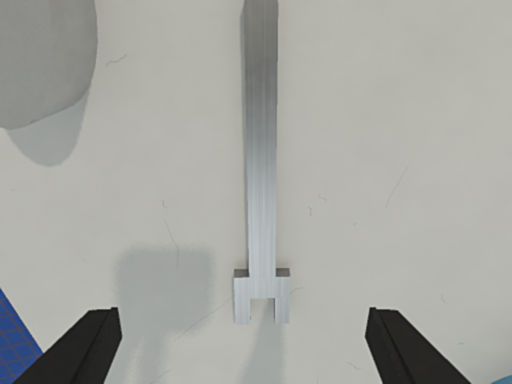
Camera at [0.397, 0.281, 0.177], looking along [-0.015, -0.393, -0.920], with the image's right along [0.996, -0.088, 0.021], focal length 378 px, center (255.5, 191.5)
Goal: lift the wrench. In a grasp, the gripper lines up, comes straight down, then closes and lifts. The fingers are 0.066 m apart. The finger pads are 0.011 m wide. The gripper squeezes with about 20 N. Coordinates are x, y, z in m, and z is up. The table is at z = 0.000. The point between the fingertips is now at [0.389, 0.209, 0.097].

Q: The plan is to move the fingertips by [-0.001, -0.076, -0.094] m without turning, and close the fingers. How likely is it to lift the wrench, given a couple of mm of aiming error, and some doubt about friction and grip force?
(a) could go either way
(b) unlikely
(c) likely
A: c
